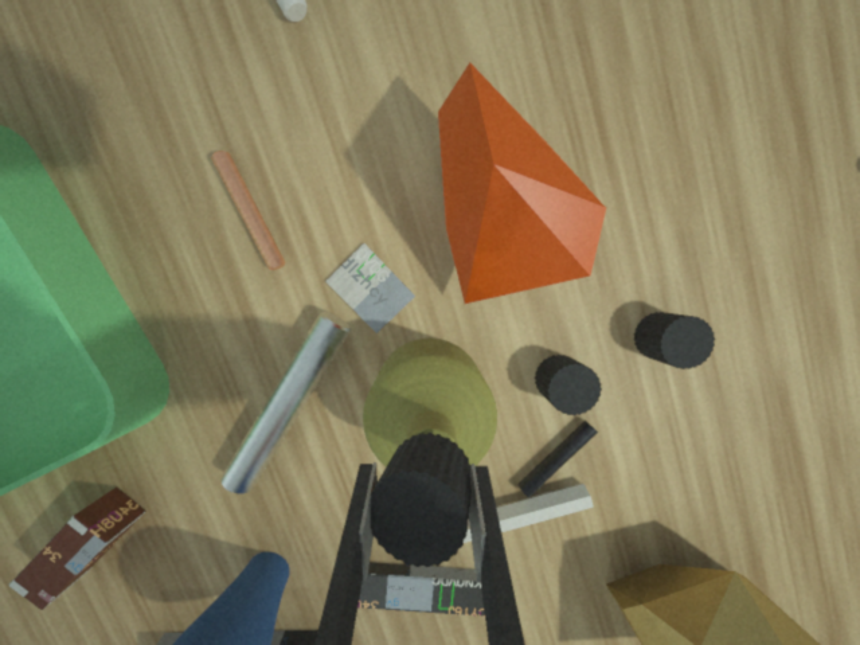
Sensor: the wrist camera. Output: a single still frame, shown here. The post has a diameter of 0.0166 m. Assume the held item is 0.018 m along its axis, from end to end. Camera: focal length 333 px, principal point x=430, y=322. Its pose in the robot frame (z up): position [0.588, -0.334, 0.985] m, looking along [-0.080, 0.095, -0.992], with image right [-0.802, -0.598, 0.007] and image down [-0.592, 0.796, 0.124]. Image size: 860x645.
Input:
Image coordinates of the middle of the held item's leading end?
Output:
x=431, y=472
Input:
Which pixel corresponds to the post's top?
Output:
x=430, y=456
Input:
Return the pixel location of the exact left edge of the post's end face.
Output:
x=402, y=457
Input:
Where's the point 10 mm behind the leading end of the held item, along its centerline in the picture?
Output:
x=423, y=495
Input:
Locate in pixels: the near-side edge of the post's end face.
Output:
x=430, y=429
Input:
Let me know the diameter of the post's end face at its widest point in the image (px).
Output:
57
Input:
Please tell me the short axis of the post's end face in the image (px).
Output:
53
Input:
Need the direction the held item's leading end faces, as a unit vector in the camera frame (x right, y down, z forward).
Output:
[0.18, -0.12, 0.98]
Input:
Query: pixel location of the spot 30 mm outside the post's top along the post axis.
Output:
x=432, y=534
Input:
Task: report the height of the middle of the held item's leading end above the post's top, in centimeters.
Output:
0.8
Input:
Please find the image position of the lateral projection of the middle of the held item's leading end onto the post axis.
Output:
x=431, y=473
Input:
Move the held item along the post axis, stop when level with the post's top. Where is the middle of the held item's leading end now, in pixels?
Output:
x=430, y=455
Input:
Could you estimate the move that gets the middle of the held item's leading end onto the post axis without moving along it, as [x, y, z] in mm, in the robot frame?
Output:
[-0.1, 0.2, 0.0]
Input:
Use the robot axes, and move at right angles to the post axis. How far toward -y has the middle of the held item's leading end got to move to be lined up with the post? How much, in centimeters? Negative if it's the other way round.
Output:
0.0
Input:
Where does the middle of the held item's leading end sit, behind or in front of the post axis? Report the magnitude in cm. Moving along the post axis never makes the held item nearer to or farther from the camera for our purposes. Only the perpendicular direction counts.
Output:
0.0 cm
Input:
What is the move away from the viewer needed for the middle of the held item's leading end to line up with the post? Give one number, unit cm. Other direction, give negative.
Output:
0.0
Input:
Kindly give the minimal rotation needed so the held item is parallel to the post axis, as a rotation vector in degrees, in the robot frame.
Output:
[6, -9, 0]
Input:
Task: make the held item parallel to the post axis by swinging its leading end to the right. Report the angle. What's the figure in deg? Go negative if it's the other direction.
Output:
-11
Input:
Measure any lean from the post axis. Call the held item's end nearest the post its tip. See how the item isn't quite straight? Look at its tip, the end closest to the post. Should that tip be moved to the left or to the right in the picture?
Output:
Left
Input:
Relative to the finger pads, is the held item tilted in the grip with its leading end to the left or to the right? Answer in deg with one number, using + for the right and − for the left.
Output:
+11
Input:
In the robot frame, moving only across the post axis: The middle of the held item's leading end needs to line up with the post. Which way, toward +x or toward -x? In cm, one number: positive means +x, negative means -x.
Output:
0.0
